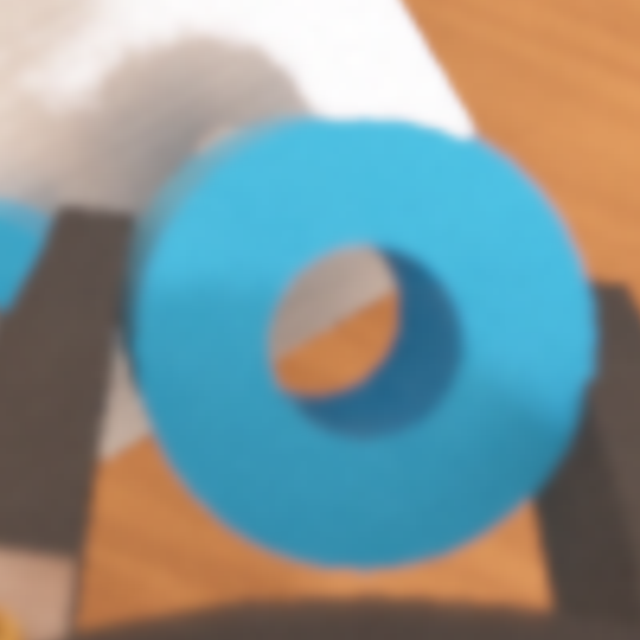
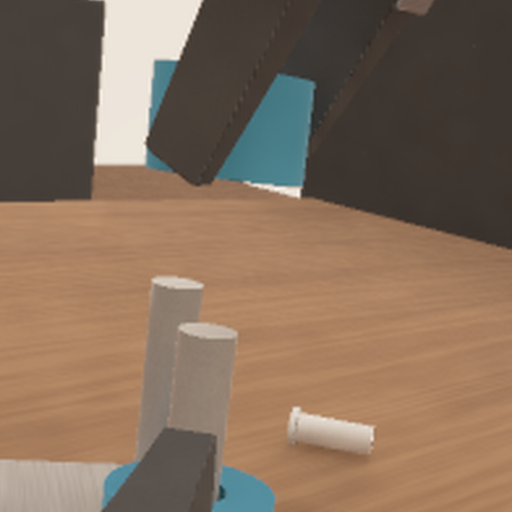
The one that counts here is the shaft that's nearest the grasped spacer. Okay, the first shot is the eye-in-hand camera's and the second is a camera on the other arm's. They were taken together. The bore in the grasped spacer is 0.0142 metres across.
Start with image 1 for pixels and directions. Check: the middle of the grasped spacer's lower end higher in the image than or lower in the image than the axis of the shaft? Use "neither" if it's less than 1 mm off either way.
lower
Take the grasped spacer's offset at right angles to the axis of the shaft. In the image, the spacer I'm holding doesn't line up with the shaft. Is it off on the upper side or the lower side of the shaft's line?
lower
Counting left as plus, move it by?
3.6 mm
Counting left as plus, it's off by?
-3.6 mm
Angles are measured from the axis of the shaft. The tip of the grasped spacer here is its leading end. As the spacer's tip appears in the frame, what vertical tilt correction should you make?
Tip tilted up
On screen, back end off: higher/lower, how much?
Higher, 2°
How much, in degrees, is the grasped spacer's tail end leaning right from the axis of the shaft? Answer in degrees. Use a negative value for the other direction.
5
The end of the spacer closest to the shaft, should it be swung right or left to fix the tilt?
It should be swung right.
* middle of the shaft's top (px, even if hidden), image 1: (257, 207)
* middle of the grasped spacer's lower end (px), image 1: (315, 310)
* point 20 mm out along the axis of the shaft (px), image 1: (270, 228)
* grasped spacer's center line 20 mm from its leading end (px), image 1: (363, 340)
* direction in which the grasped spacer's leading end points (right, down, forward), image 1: [-0.07, -0.06, 1.00]
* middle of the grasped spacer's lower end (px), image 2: (224, 177)
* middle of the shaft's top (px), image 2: (177, 283)
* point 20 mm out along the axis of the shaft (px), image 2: (187, 189)
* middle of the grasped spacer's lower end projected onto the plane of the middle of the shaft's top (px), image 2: (212, 286)
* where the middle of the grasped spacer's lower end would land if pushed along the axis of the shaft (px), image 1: (293, 274)
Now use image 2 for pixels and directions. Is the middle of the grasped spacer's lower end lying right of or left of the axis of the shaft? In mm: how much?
right, 7.4 mm
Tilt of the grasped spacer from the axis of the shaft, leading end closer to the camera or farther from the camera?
closer
